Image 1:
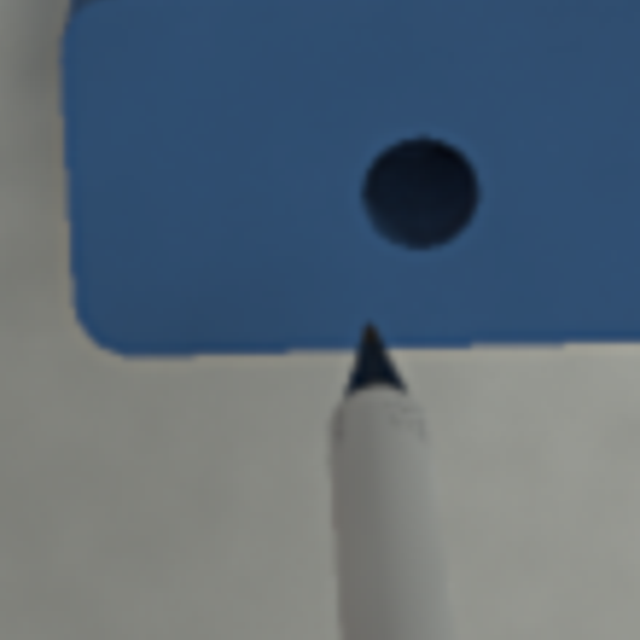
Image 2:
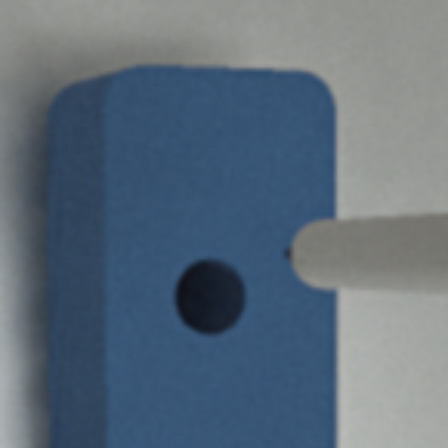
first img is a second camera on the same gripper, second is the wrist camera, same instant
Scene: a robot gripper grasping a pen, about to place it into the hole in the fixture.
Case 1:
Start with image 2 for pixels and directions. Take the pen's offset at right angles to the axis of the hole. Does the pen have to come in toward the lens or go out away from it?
out

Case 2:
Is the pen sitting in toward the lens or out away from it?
in

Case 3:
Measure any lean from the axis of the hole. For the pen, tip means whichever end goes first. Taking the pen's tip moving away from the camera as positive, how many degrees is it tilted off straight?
8°

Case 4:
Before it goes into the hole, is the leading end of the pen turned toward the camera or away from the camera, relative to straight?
away

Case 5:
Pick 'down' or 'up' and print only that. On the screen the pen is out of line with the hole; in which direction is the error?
up

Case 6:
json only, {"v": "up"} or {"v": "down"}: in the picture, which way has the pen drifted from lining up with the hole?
{"v": "up"}

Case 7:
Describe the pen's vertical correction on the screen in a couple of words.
Move it down
